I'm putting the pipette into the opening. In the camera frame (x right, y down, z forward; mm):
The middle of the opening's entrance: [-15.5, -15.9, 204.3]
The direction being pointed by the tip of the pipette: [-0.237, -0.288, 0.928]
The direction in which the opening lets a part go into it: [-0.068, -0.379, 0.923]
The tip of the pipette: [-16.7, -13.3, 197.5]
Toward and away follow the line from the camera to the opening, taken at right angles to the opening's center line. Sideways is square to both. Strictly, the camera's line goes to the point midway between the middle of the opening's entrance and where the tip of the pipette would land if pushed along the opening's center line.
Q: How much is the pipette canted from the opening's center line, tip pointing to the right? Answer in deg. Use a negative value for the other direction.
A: -10

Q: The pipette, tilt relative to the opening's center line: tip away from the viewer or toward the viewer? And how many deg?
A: Away, 6 degrees

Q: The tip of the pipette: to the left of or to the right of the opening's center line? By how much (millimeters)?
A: Left, 1.7 mm
